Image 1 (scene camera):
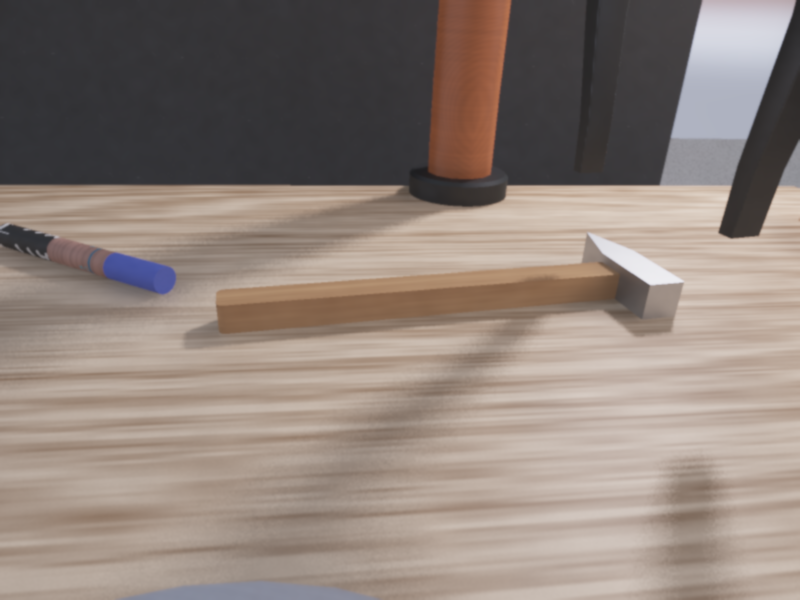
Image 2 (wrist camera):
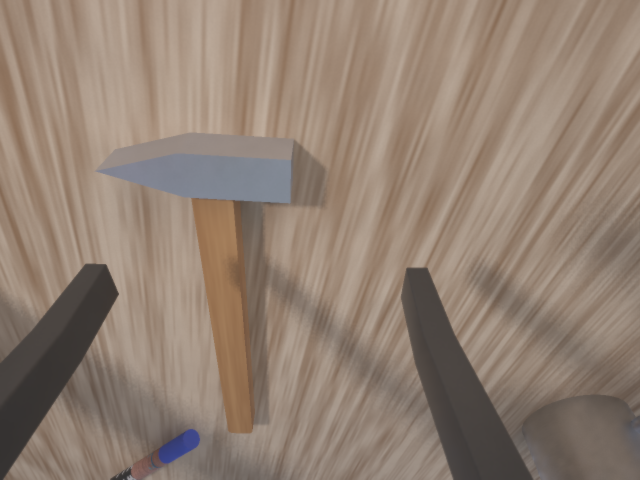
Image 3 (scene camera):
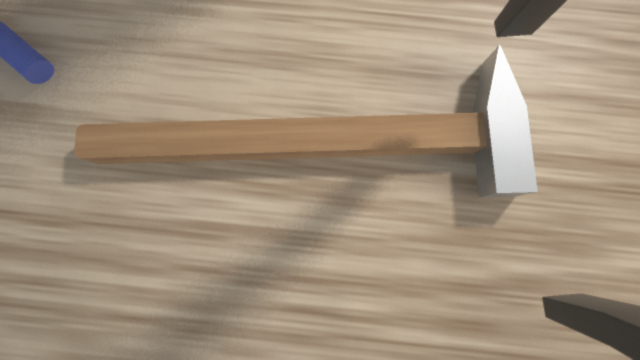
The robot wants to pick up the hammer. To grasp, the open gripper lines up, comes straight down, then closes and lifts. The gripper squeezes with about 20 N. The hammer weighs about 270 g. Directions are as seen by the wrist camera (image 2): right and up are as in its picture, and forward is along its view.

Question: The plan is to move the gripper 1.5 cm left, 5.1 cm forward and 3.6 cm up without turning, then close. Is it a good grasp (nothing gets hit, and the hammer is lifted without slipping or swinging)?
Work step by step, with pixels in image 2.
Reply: Open fingertips: (136, 196) and (350, 199)
Their height above the table: 0.4 cm
Way in: clear.
The fingers overlap it by 1.2 cm from their tips.
Width at the pads: 1.9 cm
Once gripped, the pads press on it head-on.
Weight: about 270 g
Center of mass: (220, 201), 0.3 cm horizontally from the middle of where it's gripped
The pads can hold that.
Answer: Yes

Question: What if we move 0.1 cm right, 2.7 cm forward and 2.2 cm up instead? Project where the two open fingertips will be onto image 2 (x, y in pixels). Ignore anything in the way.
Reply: (148, 222) and (392, 225)

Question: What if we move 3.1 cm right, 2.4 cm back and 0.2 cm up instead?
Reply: (173, 281) and (520, 285)
